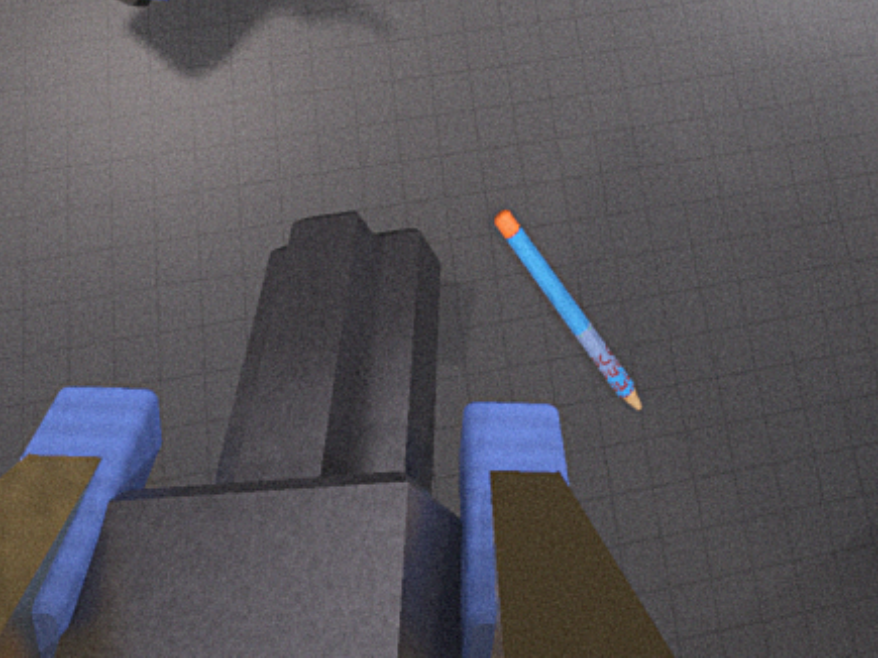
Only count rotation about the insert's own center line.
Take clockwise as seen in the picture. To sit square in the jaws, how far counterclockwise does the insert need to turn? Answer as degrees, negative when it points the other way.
-20
